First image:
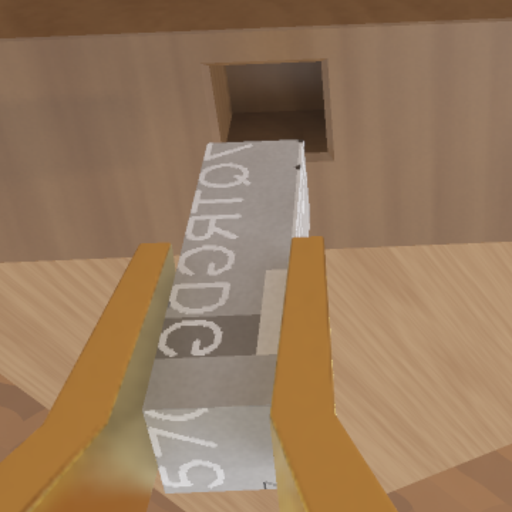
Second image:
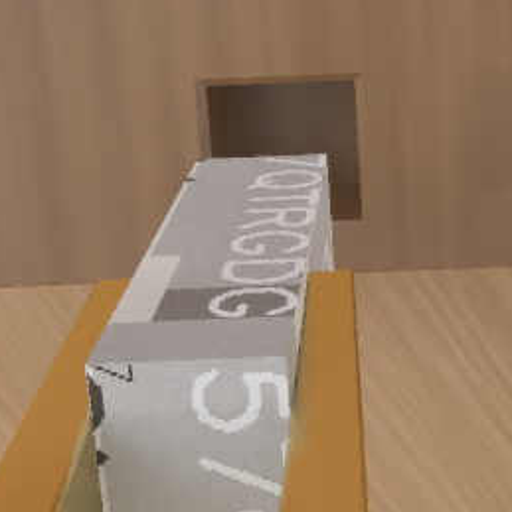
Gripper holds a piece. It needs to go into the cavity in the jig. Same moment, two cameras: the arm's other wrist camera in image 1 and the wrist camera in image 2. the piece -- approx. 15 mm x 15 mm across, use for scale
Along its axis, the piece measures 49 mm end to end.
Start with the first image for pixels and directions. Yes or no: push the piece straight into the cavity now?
Yes. It's lined up and straight, so guide it straight in.

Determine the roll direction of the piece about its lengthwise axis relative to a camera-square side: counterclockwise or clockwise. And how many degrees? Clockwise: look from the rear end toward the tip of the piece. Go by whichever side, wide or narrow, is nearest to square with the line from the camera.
12.3° counterclockwise
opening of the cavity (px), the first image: [269, 114]
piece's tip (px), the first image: [260, 179]
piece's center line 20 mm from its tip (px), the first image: [247, 265]
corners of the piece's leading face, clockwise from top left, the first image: [207, 143], [303, 139], [309, 213], [219, 216]
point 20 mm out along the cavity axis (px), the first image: [260, 181]
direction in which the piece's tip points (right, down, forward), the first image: [-0.02, -0.53, 0.85]
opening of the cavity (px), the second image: [284, 156]
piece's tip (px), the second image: [266, 217]
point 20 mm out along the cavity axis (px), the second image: [267, 209]
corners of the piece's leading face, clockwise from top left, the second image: [197, 159], [326, 153], [334, 273], [208, 278]
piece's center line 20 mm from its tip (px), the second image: [244, 288]
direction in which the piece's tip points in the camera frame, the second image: [-0.01, -0.25, 0.97]
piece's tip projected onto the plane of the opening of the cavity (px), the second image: [284, 162]
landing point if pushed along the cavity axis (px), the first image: [270, 110]

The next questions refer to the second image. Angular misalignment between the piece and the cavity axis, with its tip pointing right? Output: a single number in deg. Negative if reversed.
0.0
